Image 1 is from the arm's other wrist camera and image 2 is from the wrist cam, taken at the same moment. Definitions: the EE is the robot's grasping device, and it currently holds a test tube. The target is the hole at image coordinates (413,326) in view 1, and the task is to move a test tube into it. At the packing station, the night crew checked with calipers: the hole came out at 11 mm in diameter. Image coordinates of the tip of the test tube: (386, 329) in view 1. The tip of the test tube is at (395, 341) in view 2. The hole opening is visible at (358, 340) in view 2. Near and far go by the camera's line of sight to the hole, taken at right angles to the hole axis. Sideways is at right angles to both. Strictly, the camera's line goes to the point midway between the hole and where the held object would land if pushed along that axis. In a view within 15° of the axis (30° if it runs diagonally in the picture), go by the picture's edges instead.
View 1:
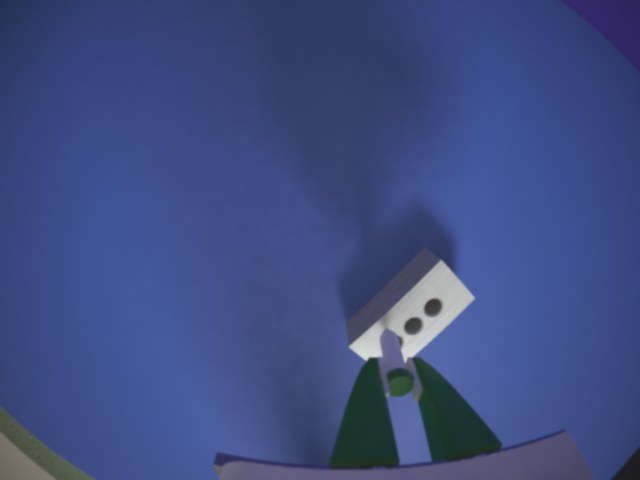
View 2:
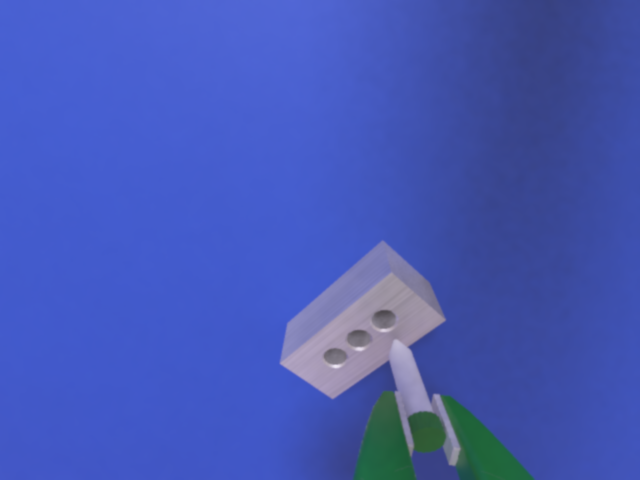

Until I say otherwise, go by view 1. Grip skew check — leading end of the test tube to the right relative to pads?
Yes

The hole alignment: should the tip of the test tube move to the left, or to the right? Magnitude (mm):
15.2 mm right

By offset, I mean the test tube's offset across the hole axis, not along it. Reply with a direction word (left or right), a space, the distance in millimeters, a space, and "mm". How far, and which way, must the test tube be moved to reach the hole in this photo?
right 15.2 mm

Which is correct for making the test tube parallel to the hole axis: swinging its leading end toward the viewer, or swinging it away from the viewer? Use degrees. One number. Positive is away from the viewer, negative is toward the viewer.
+1

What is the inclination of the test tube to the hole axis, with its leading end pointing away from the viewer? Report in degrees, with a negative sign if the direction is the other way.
-1

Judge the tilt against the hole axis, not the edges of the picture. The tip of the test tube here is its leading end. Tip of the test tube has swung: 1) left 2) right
2

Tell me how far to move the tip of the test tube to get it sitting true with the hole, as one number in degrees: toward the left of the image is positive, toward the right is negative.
4°
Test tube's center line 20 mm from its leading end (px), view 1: (391, 350)
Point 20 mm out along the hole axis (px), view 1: (423, 343)
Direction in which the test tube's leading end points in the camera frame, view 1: [0.07, -0.25, 0.96]
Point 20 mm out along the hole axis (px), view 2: (361, 374)
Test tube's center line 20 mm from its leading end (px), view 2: (406, 374)
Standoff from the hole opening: 1.3 mm
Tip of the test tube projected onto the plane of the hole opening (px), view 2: (395, 339)
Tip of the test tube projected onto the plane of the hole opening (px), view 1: (386, 328)

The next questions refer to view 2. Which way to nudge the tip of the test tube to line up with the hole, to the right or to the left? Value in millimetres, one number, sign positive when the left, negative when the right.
+16.6

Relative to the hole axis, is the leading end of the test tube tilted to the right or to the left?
Left

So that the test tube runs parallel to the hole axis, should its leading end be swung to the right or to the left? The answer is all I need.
Right
